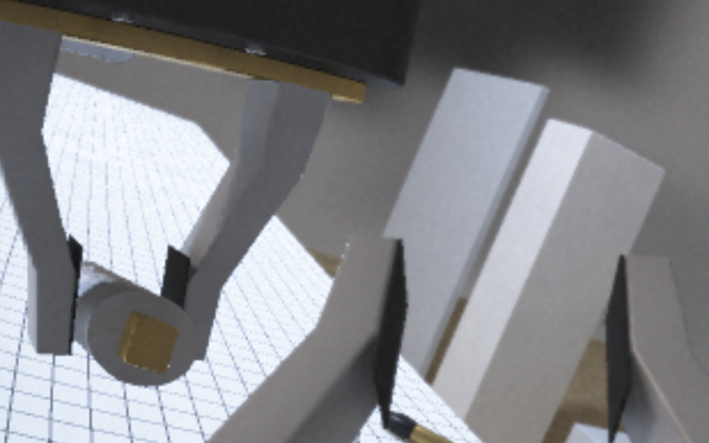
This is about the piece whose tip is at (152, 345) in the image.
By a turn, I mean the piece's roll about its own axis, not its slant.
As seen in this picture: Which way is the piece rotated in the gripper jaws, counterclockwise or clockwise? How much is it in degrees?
clockwise, 14.3°
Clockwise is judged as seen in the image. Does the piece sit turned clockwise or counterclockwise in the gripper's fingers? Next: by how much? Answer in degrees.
clockwise, 14.3°
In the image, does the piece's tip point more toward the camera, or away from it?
toward
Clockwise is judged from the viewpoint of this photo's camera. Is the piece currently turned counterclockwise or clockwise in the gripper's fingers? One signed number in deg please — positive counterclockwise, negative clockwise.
-14.3
